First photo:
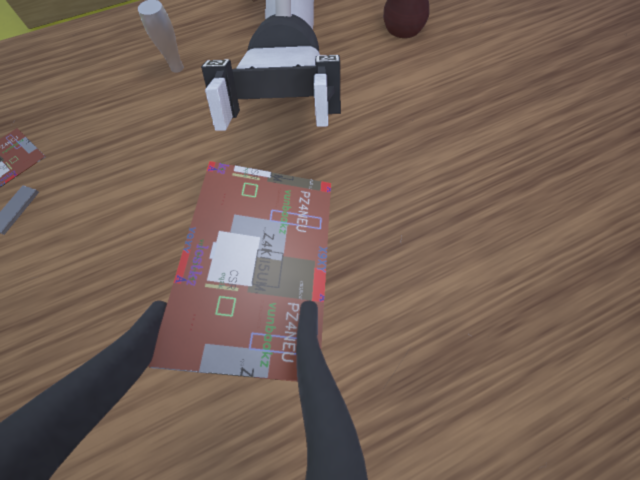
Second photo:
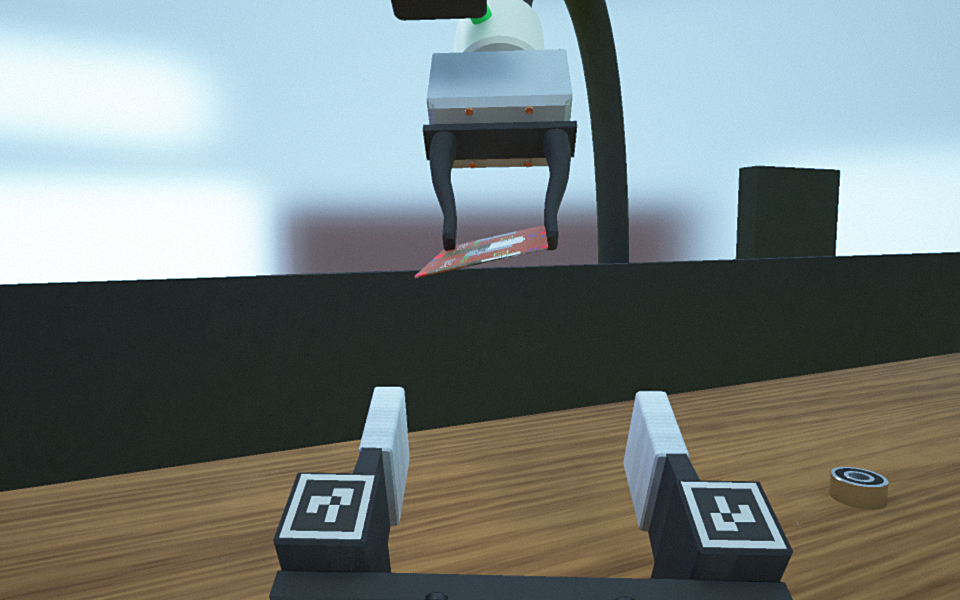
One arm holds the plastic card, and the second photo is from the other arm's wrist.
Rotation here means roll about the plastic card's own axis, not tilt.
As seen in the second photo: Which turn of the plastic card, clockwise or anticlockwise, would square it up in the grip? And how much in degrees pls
12° clockwise

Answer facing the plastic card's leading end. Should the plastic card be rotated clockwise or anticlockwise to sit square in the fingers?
Clockwise

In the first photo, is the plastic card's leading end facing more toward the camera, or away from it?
Away

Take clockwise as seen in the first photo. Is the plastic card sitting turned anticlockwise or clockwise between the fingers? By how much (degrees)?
12° clockwise

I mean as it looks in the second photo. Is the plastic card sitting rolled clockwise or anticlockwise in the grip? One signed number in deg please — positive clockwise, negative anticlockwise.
-12
